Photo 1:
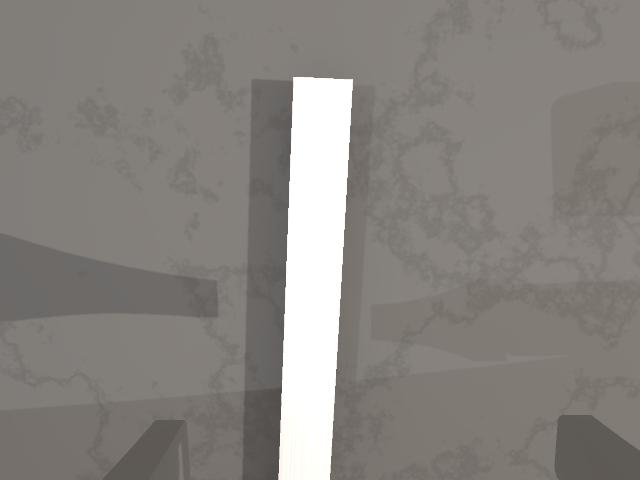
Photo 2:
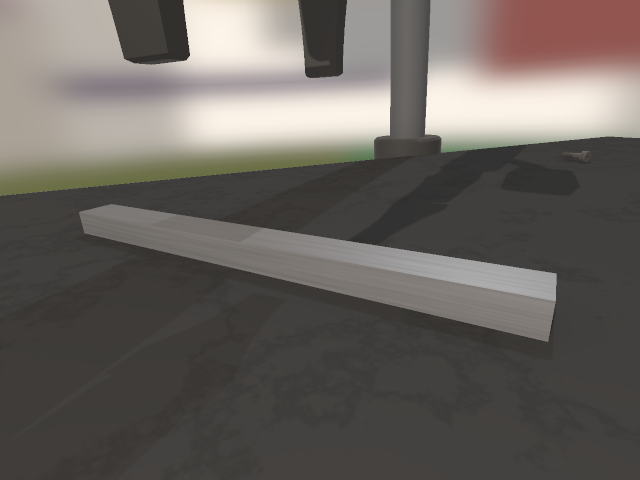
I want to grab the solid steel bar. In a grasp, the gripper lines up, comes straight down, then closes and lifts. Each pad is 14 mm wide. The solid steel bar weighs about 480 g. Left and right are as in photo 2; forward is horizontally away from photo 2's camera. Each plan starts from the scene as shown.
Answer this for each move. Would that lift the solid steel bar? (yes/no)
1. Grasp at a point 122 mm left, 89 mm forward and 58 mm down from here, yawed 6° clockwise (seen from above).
no
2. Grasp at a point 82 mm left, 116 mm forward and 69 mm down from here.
no
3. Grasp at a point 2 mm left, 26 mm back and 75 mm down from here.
no
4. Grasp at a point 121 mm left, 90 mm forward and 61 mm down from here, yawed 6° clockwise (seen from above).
no
